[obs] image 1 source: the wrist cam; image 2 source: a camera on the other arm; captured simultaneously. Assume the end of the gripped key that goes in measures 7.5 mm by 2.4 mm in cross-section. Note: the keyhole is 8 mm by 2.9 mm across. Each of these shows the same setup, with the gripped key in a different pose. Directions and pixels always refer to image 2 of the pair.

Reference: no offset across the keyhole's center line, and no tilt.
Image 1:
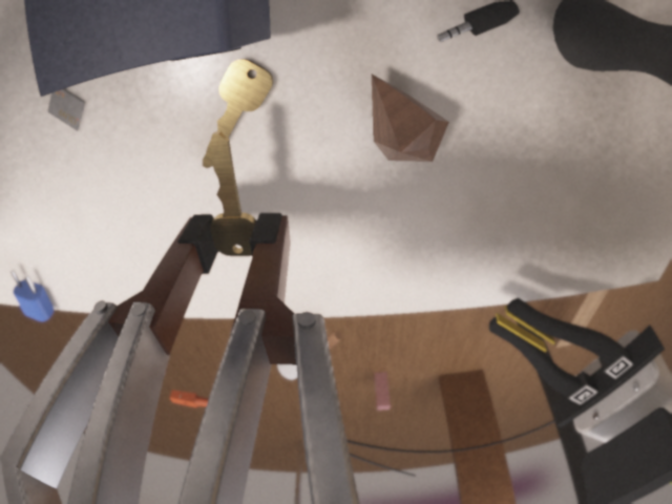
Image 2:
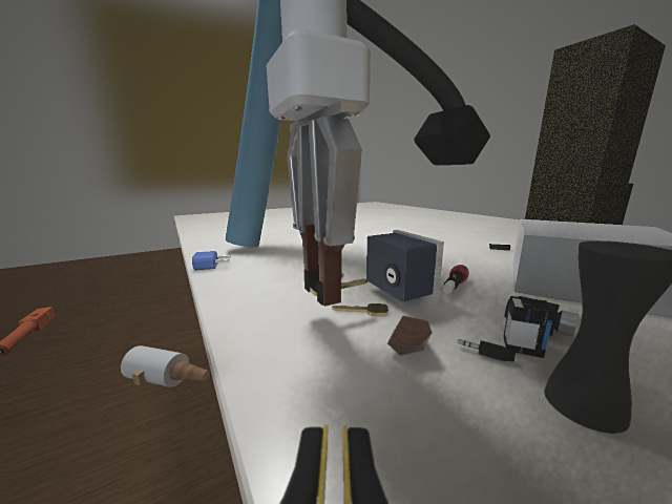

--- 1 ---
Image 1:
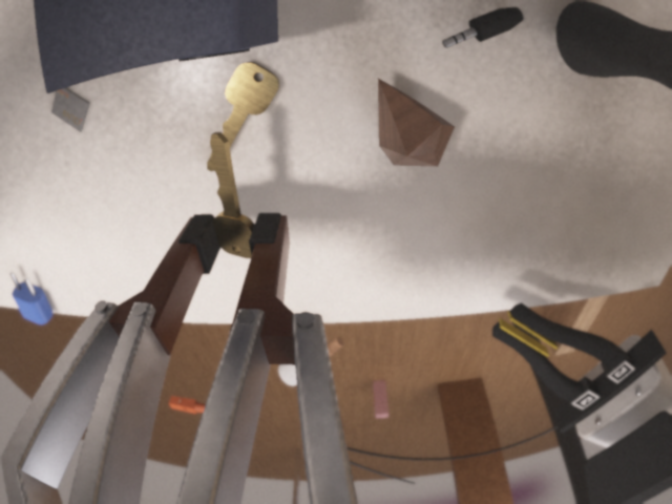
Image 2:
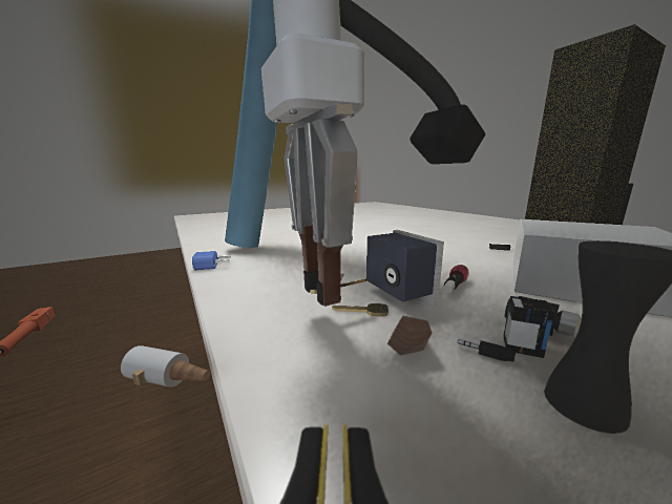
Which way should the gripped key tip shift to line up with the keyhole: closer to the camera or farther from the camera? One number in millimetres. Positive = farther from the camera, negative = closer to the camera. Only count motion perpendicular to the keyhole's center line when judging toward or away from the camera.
-2.1
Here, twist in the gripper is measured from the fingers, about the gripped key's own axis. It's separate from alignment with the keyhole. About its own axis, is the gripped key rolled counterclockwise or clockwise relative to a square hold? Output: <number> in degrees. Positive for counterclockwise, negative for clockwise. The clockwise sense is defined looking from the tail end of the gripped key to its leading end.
+19.6
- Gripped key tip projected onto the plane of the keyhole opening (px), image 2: (389,274)
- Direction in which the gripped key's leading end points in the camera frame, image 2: [0.89, -0.16, 0.43]

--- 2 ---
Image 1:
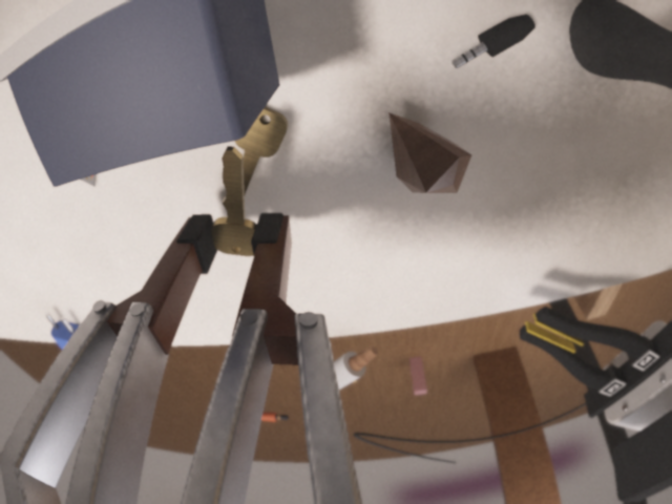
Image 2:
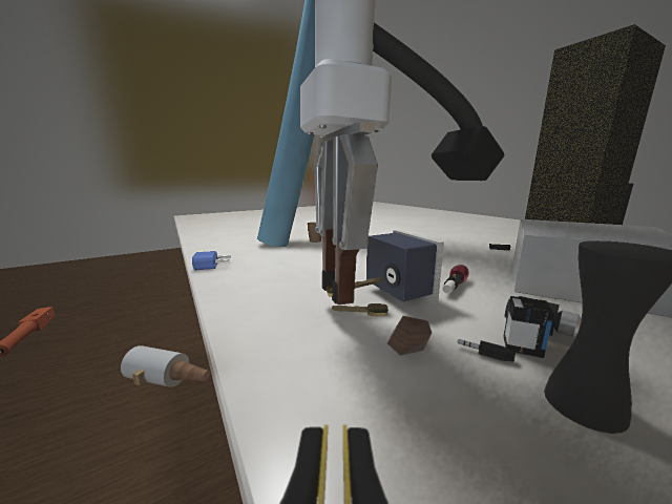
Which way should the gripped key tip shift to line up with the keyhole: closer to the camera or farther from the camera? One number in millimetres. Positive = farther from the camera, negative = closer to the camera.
+0.9
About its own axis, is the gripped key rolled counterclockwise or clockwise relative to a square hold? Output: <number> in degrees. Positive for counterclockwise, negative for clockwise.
+0.1
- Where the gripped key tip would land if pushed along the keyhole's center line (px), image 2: (392,276)
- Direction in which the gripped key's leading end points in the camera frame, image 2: [0.97, -0.22, 0.12]

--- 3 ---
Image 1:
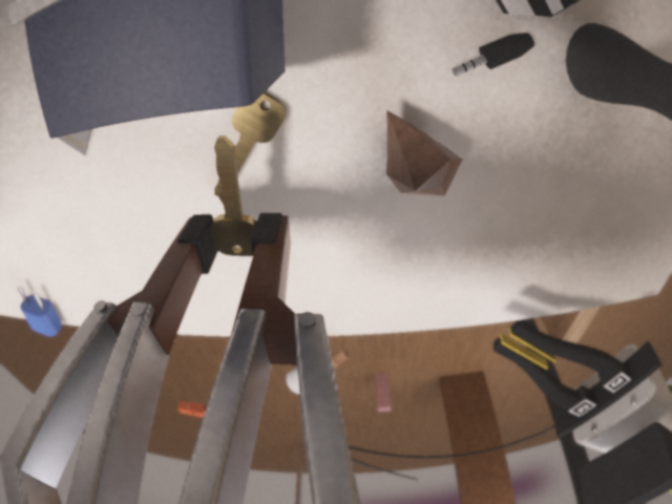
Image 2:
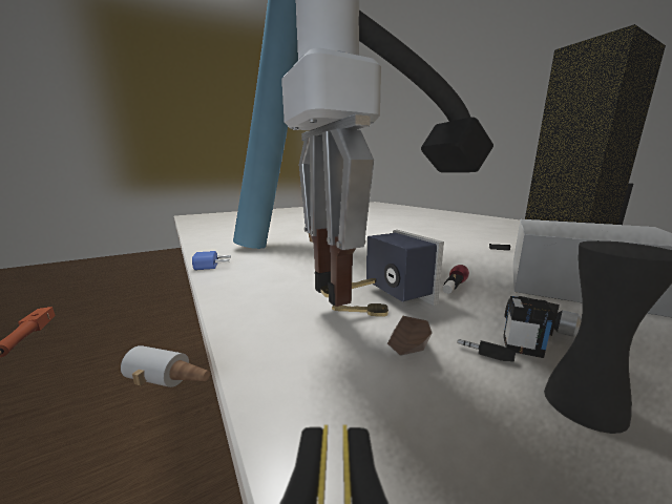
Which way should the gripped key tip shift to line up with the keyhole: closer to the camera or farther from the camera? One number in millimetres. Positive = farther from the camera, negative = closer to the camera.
-3.2
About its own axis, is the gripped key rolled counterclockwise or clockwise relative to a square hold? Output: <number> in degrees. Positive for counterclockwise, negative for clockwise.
+0.1
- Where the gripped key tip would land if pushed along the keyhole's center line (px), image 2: (389,276)
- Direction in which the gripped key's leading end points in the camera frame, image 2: [0.92, -0.19, 0.36]

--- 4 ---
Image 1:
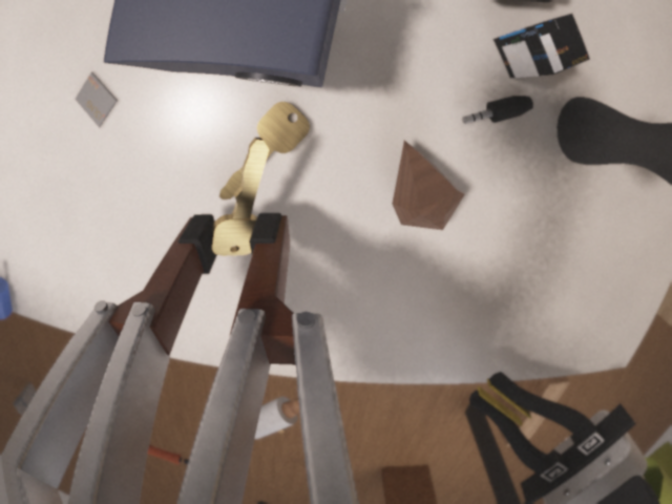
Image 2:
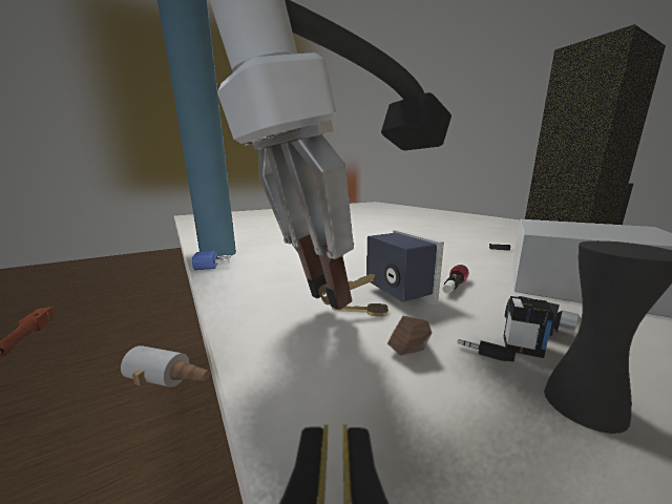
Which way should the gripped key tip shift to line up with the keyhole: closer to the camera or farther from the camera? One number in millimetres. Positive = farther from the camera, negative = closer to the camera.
+2.1
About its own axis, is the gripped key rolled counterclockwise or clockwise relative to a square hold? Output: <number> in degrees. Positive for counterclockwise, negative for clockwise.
-26.7
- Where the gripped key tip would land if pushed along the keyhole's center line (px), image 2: (391,272)
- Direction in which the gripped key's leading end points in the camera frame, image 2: [0.92, -0.34, 0.20]
